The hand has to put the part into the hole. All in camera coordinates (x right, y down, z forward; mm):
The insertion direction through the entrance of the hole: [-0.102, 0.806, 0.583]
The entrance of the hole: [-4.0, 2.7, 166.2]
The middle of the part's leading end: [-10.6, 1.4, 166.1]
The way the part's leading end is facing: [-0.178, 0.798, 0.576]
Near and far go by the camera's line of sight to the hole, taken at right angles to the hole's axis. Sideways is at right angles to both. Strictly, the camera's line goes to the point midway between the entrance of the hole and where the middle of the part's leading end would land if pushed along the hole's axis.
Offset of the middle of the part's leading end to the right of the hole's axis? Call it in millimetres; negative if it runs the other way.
-6.7

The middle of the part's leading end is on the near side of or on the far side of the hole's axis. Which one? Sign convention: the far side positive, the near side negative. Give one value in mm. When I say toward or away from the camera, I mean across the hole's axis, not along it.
0.6

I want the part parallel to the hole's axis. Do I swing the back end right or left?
left
